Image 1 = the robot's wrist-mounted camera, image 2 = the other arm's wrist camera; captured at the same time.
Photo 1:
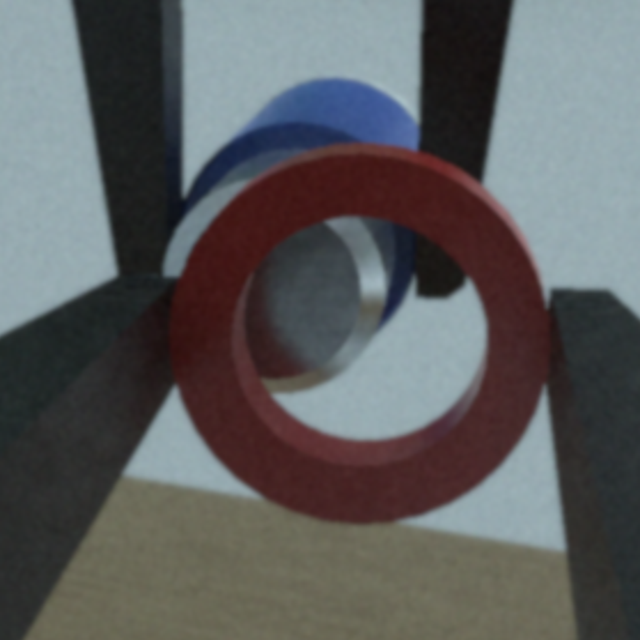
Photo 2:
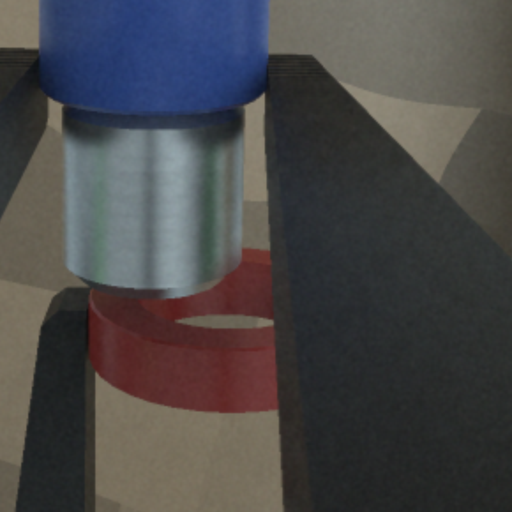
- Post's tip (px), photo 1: (271, 292)
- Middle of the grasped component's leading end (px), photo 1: (365, 323)
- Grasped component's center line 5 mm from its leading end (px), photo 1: (361, 337)
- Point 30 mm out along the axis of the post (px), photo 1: (218, 388)
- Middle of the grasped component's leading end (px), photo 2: (228, 292)
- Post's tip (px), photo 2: (152, 272)
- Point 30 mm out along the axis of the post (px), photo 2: (149, 510)
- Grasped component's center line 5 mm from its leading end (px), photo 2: (228, 332)
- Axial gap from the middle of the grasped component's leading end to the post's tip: 3.0 mm
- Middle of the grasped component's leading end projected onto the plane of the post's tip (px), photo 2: (229, 268)
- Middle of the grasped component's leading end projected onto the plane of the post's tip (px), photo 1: (367, 314)

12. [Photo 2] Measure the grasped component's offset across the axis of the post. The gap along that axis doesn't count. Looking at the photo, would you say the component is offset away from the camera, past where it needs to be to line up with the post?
Yes

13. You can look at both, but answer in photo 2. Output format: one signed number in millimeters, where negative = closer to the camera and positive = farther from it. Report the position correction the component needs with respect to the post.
-1.5

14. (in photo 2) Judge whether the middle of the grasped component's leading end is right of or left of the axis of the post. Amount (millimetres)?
Right, 8.9 mm

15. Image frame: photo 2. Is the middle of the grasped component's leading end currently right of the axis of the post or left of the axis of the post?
Right

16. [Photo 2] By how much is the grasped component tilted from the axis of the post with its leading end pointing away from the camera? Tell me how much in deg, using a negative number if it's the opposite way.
1
